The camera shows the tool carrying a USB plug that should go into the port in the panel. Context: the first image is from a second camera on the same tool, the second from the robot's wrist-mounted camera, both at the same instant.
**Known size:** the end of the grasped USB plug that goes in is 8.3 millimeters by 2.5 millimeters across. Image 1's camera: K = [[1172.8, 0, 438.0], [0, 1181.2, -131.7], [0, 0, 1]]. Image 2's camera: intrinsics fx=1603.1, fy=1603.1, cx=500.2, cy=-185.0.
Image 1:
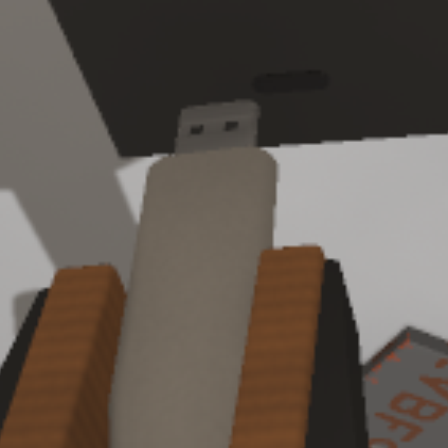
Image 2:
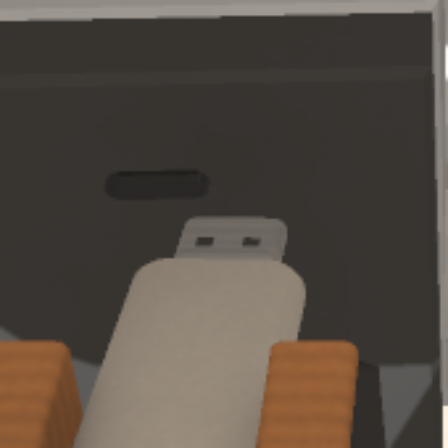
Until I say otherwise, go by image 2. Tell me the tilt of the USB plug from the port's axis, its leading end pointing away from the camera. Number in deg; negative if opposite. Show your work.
If it were straight, the USB plug would be seen about 42° from end-on
It's seen about 38° from end-on
Its back end leans 42 - 38 = 4° towards the camera, so its leading end points away from the camera
Final answer: 4
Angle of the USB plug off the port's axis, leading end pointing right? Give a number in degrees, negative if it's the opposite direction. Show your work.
Leading end at (236, 228)
20 mm back along its center line: (185, 409)
If it were straight, that would be at (204, 427)
The difference has a component of 21.9 px left
At about 14.63 px/mm, that's 21.9 / 14.63 = 1.5 mm
Its back end leans asin(1.5 / 20) = 4° that way, so its leading end points right
Final answer: 4
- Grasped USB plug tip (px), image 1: (220, 109)
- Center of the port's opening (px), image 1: (290, 82)
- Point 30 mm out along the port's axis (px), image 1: (248, 338)
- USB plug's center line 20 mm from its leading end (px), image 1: (199, 285)
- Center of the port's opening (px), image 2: (157, 185)
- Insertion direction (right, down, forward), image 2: [-0.03, -0.46, 0.89]
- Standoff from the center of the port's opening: 4.1 mm
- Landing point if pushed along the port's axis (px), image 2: (242, 194)
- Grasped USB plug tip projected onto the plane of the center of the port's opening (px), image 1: (226, 80)
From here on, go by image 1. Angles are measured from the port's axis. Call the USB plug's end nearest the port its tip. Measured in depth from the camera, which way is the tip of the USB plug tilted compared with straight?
Toward the camera
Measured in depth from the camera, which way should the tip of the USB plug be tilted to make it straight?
Away from the camera
